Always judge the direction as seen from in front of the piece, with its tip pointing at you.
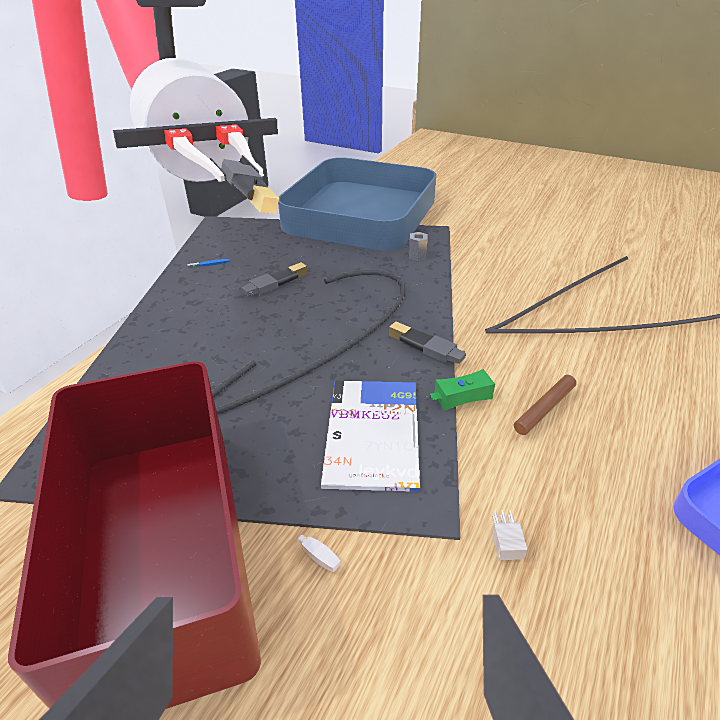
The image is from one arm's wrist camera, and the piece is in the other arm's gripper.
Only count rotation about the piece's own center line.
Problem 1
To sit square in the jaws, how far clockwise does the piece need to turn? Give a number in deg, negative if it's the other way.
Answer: -15
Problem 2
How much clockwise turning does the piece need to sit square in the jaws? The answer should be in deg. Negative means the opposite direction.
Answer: -15
